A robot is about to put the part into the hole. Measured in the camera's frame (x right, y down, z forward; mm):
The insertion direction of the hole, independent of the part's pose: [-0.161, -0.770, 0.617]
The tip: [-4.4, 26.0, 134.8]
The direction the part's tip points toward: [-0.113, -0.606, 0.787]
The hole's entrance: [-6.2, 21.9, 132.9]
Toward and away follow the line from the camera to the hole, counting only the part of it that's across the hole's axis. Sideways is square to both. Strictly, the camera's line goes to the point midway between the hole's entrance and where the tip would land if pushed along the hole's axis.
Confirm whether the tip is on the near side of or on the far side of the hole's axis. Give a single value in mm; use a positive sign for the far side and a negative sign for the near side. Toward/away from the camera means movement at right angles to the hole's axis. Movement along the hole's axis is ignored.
4.1
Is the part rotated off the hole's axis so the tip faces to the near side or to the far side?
Far side
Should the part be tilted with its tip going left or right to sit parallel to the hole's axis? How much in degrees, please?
Left, 2°
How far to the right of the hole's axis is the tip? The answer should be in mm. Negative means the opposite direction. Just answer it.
1.2
